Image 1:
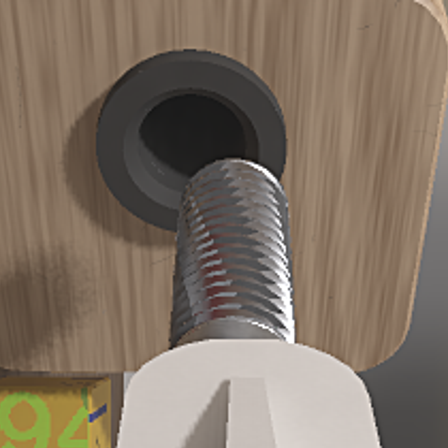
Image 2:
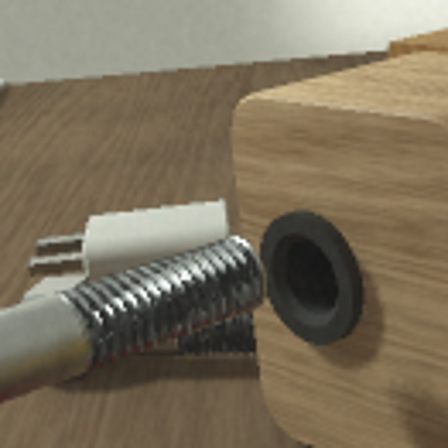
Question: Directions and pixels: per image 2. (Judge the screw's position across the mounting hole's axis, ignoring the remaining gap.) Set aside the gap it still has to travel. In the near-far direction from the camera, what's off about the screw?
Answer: It's too near the camera.

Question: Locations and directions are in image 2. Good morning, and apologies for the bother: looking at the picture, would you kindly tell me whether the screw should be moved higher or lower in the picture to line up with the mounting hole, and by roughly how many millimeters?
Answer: Lower, by 5.9 mm

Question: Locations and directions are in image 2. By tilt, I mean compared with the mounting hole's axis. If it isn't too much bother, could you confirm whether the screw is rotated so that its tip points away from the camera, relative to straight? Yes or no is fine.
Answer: No

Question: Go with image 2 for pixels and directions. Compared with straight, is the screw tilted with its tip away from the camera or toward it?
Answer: It's tilted with its tip toward the camera.

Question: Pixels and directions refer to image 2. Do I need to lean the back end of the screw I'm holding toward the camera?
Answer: Yes.
